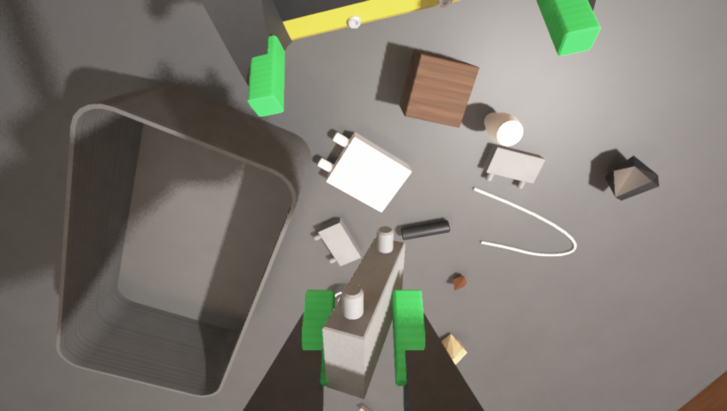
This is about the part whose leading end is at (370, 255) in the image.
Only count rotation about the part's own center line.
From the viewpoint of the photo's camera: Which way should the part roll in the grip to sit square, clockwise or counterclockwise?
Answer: Counterclockwise

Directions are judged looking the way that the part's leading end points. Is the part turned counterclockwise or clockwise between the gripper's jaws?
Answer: Counterclockwise

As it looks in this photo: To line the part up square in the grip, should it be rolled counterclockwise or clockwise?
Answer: Counterclockwise

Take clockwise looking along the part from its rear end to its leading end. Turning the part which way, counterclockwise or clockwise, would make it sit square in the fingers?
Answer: Clockwise

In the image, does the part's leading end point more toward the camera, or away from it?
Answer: Toward
